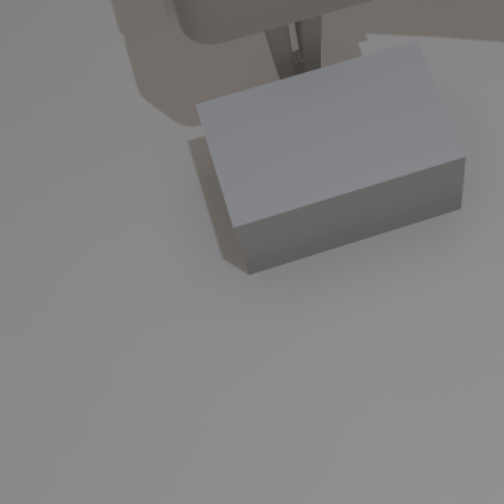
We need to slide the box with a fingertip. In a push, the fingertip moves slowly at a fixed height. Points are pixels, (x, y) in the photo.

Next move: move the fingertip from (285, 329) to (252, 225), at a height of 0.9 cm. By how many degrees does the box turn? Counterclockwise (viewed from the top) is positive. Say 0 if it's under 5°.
-19

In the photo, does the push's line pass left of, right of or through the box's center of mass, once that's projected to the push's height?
Left of it

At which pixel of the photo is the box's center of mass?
(332, 158)

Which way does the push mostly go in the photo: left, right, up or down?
up
